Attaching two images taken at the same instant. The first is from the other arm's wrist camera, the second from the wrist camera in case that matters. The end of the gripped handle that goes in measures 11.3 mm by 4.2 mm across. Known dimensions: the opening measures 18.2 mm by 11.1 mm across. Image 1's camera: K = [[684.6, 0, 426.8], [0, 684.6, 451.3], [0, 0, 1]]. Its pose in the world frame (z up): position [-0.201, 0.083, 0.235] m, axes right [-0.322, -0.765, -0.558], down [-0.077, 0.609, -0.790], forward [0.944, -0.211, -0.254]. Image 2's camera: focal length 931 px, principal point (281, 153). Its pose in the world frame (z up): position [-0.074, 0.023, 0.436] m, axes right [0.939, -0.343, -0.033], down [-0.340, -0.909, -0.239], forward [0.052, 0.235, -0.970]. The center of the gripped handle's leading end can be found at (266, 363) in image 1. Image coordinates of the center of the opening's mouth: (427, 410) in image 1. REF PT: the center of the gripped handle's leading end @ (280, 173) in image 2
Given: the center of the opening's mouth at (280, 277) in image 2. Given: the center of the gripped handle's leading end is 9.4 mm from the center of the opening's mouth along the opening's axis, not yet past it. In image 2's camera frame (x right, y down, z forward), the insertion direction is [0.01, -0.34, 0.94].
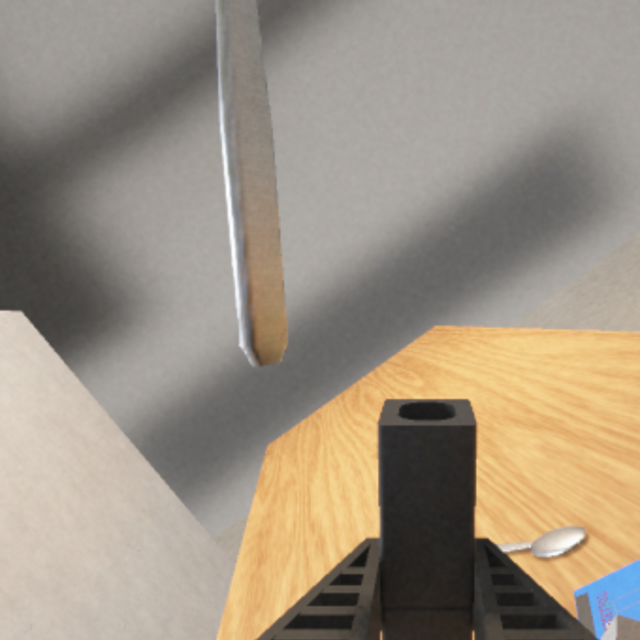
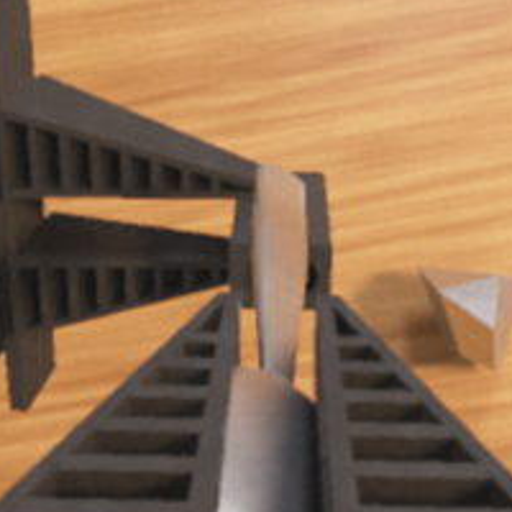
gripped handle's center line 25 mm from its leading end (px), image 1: (255, 227)
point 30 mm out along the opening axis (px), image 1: (427, 252)
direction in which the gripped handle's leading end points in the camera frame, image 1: [0.02, 0.97, 0.26]
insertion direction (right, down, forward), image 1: [0.00, 0.96, 0.26]
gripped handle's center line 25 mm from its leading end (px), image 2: (279, 216)
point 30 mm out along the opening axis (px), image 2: (278, 342)
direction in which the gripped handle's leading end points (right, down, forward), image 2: [0.01, -0.33, 0.95]
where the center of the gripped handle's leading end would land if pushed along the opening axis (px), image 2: (280, 158)
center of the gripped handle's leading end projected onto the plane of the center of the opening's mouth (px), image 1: (269, 411)
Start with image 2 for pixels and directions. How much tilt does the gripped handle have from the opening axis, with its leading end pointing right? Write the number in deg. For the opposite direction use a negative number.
0
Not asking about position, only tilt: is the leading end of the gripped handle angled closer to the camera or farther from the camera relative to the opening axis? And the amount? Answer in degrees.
1 degree farther
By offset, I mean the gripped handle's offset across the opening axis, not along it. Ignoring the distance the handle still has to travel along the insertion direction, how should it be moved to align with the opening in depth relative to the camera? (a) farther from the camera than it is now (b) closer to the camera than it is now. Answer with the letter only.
a
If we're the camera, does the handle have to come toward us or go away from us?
away from us
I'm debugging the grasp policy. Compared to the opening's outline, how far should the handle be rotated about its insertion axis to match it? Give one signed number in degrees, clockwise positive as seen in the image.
-29°
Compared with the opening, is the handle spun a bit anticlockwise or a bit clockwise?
clockwise
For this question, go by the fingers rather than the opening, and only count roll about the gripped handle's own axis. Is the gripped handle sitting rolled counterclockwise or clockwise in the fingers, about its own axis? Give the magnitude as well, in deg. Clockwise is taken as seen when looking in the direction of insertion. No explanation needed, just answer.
29 degrees clockwise
